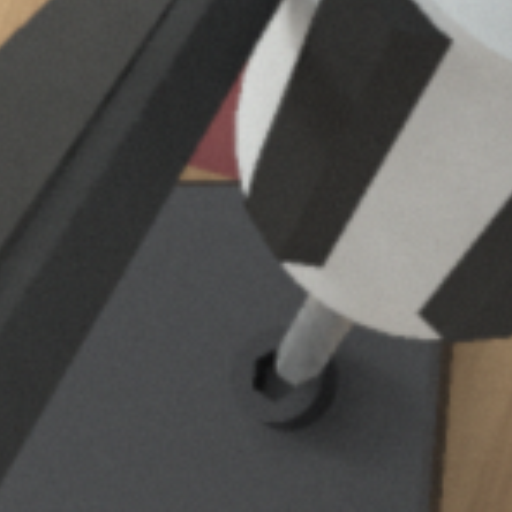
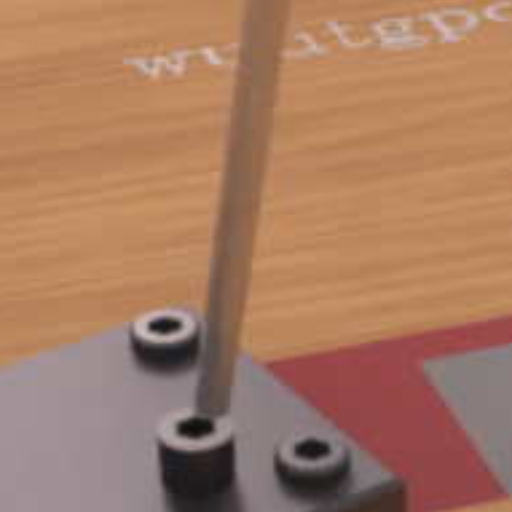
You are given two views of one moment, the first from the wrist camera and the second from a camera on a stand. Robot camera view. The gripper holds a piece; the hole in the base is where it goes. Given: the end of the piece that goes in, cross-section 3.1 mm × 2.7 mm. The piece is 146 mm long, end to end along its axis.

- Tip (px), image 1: [298, 361]
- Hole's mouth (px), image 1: [277, 373]
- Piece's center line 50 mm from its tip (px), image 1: [370, 247]
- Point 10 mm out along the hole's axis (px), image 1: [244, 352]
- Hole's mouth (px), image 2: [195, 428]
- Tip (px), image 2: [210, 408]
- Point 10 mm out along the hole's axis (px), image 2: [189, 321]
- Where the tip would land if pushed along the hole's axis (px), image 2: [212, 437]
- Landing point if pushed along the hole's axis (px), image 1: [306, 367]
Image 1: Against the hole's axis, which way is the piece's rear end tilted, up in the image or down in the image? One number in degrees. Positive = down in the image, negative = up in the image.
0.5
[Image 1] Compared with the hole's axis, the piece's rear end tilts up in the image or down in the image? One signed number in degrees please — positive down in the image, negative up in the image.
0.5
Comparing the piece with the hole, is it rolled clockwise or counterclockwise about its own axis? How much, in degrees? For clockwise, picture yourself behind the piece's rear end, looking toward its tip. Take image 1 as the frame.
Clockwise, 0.2°
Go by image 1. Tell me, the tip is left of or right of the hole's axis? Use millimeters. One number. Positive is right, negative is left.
1.9
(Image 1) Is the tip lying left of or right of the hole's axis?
Right
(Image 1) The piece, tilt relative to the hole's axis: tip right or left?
Left
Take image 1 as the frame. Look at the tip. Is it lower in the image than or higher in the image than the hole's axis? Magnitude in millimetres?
Higher, 0.4 mm
